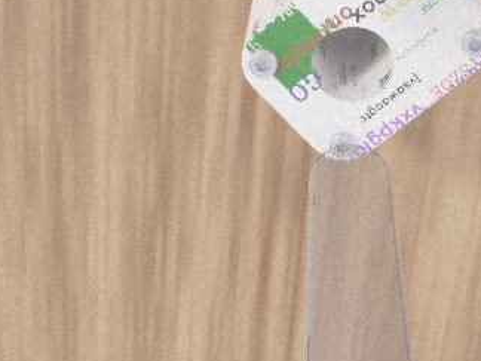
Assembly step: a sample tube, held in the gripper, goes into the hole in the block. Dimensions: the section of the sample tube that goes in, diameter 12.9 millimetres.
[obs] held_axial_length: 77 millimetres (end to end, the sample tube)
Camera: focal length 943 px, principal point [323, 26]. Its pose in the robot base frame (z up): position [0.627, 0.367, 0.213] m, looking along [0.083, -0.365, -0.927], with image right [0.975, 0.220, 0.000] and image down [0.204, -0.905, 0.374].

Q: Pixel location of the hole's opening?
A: [352, 65]

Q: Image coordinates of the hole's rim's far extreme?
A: [354, 102]

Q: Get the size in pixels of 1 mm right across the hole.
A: 5.0

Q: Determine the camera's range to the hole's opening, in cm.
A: 19.0 cm

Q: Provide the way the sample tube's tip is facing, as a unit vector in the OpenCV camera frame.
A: [0.00, -0.38, 0.92]

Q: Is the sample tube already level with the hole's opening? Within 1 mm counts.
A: No

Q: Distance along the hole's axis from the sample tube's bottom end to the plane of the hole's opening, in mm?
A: 43 mm

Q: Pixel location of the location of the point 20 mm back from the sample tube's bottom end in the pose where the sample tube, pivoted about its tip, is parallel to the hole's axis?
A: [353, 251]

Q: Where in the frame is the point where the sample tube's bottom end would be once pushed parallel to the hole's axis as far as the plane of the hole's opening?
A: [344, 66]

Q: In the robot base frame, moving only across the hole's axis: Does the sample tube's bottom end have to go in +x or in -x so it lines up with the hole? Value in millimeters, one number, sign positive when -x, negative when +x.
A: -2

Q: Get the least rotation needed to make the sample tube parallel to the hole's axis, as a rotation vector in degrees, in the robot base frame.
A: [-1, 0, 0]

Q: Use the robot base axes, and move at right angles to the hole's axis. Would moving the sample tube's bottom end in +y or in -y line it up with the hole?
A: +y

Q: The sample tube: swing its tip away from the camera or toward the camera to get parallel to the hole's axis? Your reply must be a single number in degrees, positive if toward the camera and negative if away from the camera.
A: -1

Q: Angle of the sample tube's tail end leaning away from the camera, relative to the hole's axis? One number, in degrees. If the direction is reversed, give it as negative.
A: 1

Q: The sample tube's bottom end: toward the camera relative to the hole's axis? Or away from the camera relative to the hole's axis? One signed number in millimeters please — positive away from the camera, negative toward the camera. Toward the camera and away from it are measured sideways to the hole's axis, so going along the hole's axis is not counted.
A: 0

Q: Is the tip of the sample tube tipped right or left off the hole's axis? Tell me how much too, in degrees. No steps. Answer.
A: 0°

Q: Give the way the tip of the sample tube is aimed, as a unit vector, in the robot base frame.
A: [0.00, 0.01, -1.00]

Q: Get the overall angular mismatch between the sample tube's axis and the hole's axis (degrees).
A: 1°

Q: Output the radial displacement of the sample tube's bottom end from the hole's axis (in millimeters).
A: 2 mm
